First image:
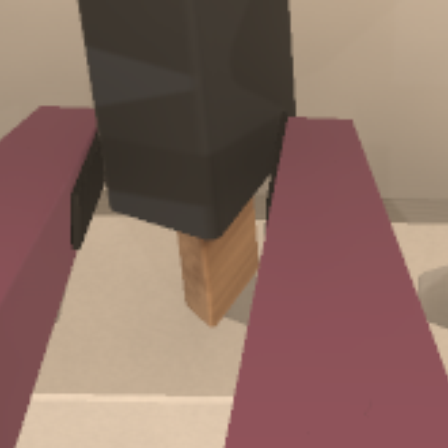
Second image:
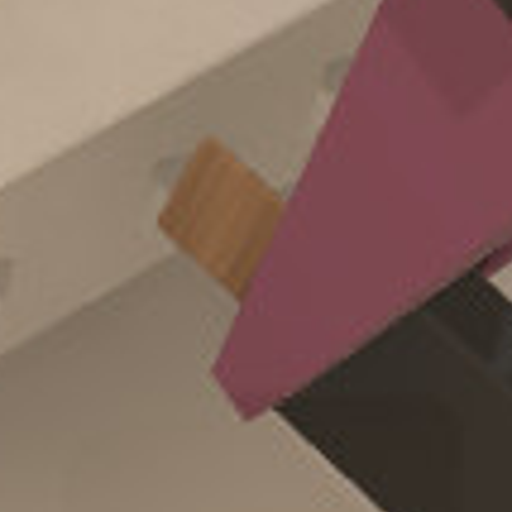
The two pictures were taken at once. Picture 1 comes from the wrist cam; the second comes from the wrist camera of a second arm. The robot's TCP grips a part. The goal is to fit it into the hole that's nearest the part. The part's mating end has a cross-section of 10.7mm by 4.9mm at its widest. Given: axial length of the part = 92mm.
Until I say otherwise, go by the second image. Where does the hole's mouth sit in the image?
[165, 189]
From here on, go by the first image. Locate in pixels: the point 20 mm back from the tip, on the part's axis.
[204, 154]
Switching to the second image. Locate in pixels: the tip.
[192, 177]
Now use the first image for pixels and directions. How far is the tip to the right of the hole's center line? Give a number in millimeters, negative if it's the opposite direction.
-2.7
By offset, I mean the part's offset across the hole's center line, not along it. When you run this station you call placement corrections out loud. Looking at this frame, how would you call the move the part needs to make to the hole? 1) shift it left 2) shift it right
2
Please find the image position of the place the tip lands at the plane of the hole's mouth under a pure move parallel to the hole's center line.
[219, 296]
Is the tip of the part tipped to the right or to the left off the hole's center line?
right
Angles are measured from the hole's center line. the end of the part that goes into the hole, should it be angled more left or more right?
left
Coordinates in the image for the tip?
[218, 291]
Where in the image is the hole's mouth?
[243, 291]
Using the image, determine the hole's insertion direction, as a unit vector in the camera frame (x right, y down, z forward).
[-0.06, 0.80, 0.60]
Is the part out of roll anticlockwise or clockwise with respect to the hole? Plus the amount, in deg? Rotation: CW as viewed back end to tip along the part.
23.6 deg clockwise
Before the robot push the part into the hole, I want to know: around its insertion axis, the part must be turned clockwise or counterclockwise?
Counterclockwise
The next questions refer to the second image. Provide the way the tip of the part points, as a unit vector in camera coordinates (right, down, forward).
[-0.64, -0.69, 0.33]
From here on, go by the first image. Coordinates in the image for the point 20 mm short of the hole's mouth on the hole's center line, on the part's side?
[238, 156]
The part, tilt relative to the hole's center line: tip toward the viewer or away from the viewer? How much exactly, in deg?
0.7 deg toward
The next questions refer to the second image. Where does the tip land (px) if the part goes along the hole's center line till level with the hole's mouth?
[187, 171]
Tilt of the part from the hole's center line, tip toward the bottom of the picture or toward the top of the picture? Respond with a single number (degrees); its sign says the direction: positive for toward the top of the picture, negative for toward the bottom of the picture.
-1.5
